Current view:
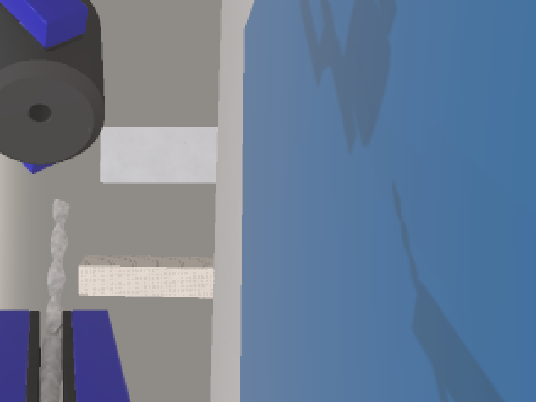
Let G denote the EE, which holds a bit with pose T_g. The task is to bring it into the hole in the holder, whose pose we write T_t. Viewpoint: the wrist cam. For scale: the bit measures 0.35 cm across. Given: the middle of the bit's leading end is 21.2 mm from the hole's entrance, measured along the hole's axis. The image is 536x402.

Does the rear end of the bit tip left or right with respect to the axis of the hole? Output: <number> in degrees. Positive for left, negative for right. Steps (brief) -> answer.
Leading end at (62,203)
30 mm back along its center line: (53,328)
If it were straight, that would be at (60,322)
The difference has a component of 6.9 px left
At about 5.67 px/mm, that's 6.9 / 5.67 = 1.2 mm
Its rear end leans asin(1.2 / 30) = 2° that way, so its leading end points right
Answer: 2

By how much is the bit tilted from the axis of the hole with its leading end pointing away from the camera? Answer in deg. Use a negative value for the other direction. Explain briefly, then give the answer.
If it were straight, the bit would be seen about 44° from end-on
It's seen about 47° from end-on
Its rear end leans 47 - 44 = 3° away from the camera, so its leading end points towards the camera
Answer: -3

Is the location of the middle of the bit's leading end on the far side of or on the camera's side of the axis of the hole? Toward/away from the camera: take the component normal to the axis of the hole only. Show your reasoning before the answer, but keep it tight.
Leading end at (62,203), hole at (40,113)
Gap along the axis ≈ 21.2 mm
Pushed straight in, it lands at (62,135)
Its miss has a component of 21.3 px away from the camera
Scale that way ≈ 3.67 px/mm
Offset = 21.3 / 3.67 = 5.8 mm
Answer: Far side

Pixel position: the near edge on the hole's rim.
(40,105)

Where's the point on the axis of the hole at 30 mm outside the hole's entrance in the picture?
(36,213)
